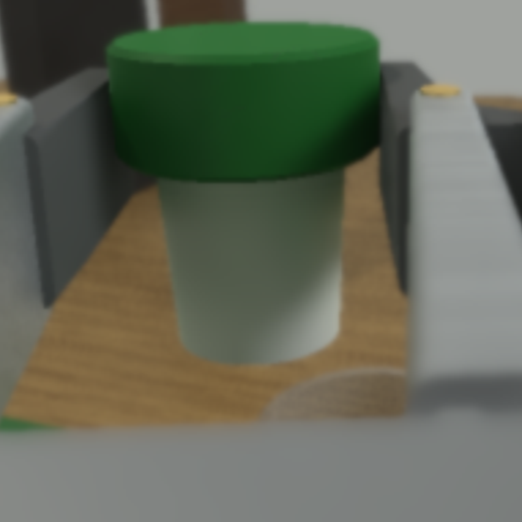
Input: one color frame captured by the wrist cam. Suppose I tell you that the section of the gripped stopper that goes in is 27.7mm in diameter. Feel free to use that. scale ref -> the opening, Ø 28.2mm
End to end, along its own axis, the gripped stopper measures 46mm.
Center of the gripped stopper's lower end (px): (260, 329)
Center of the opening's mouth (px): (367, 419)
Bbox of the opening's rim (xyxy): [269, 373, 464, 475]
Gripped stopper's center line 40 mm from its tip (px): (247, 76)
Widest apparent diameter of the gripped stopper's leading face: 159 px
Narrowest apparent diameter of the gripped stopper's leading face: 66 px
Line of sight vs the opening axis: 60°
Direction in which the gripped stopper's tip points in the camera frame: [0.01, 0.96, 0.28]
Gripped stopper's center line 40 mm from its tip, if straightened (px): (238, 77)
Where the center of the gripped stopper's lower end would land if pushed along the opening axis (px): (264, 373)
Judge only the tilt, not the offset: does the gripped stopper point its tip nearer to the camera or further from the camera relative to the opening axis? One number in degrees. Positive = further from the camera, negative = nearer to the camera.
0
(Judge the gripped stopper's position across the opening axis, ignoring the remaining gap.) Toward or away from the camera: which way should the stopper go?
Toward the camera
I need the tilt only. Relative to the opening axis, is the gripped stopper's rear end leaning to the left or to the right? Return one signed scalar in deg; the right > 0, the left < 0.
2
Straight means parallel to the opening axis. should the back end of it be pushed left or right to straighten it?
left
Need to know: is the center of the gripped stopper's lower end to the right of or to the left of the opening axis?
Left
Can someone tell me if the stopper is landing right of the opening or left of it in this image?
It's landing left of it.
